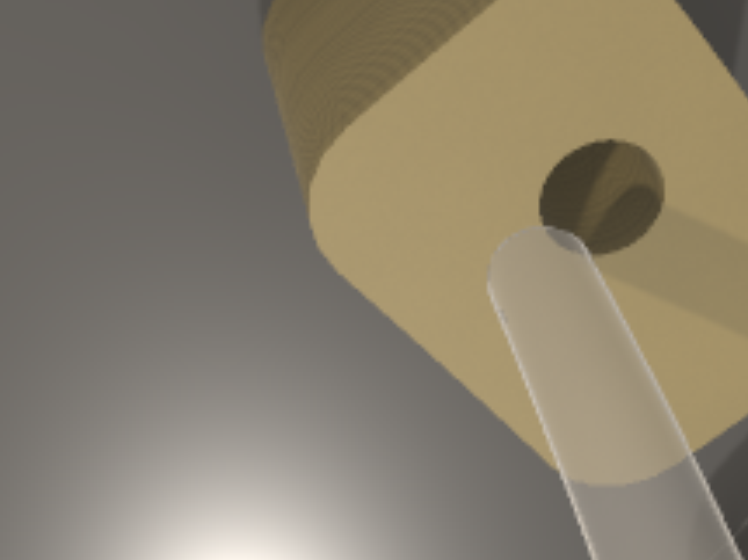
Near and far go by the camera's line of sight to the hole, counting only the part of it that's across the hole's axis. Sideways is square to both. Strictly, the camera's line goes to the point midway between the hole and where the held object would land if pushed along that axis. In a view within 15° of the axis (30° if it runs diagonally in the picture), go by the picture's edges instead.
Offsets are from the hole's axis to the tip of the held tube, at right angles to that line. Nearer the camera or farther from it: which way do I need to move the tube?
Farther from it.

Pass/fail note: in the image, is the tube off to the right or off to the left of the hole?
Off to the left

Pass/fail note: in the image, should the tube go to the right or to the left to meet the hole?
To the right
